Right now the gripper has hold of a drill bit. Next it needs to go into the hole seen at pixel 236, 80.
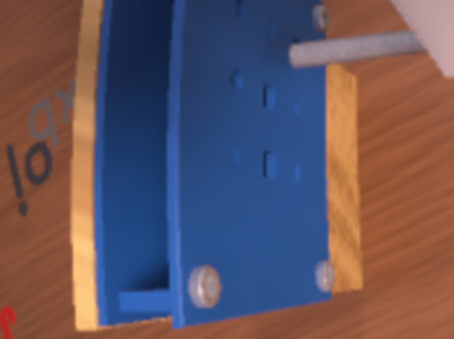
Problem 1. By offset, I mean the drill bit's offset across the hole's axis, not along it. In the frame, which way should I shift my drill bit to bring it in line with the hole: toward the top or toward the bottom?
bottom
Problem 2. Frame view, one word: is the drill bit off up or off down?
up
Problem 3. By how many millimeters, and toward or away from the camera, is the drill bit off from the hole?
10.1 mm toward the camera.
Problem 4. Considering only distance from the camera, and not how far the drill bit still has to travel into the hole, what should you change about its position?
Move it farther from the camera
